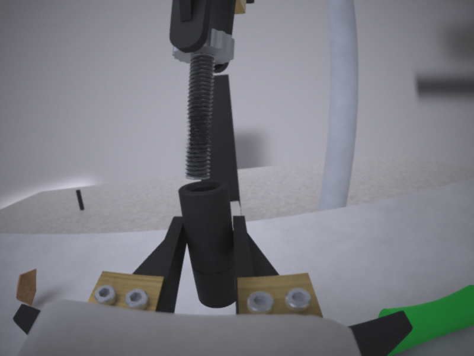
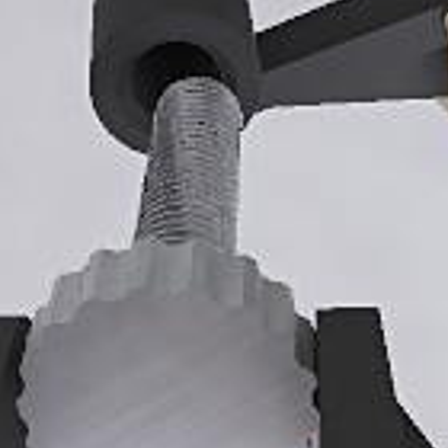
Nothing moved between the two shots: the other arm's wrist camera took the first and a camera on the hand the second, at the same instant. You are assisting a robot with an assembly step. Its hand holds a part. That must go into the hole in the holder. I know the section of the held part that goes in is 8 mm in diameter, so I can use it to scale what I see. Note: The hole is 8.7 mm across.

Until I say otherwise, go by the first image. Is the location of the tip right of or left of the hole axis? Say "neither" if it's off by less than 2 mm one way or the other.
neither
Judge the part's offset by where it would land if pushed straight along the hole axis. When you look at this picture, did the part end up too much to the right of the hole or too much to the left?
left
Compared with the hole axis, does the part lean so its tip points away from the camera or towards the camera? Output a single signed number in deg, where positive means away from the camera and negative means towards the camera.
-2
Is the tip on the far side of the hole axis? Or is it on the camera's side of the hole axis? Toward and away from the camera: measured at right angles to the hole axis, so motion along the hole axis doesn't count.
Camera's side
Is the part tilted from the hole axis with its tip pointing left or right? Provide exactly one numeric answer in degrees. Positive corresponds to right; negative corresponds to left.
-8
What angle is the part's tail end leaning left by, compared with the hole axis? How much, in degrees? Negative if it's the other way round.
-8
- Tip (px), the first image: (197,177)
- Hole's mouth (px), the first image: (203,186)
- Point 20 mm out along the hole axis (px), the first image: (196,123)
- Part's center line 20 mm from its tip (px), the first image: (199,112)
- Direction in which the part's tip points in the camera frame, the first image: [-0.05, 0.98, 0.17]
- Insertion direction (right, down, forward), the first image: [0.08, 0.97, 0.23]
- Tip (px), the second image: (198,113)
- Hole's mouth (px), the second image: (176,88)
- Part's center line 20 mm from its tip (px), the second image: (186,223)
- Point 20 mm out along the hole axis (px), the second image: (184,213)
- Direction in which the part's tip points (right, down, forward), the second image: [-0.03, -0.45, 0.89]
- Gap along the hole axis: 3.4 mm
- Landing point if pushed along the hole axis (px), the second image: (197,94)
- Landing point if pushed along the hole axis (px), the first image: (198,188)
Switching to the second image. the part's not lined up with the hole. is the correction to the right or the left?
to the left
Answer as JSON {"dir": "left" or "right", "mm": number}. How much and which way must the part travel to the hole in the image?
{"dir": "left", "mm": 1.9}
